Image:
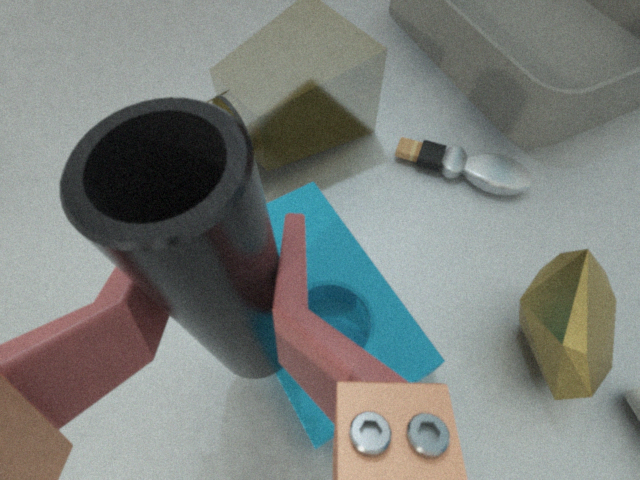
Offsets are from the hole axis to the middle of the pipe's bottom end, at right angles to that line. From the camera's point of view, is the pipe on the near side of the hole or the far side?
The near side.

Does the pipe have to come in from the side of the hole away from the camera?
No

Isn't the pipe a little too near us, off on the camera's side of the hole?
Yes

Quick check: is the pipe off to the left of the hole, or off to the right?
It's off to the left.
